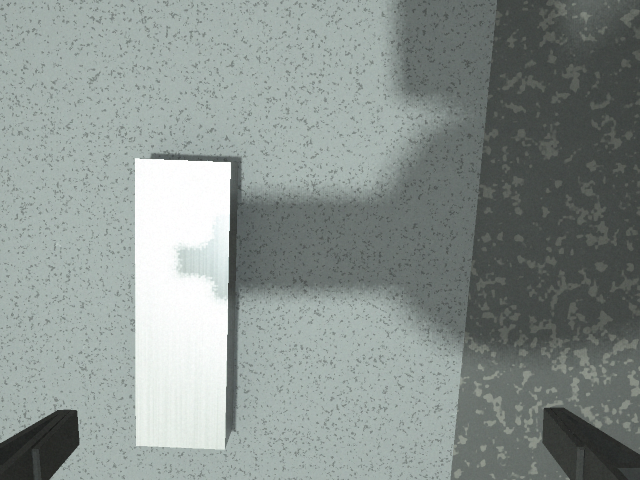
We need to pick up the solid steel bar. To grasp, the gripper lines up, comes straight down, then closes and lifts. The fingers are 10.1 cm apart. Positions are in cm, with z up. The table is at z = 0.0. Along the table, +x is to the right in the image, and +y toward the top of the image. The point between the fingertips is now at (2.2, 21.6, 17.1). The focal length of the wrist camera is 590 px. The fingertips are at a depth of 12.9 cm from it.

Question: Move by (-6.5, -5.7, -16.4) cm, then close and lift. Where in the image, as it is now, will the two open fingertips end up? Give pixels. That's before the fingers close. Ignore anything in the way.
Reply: (92, 386) and (290, 385)

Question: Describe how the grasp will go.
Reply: It swings in the fingers, since they grip too far from its center of mass.
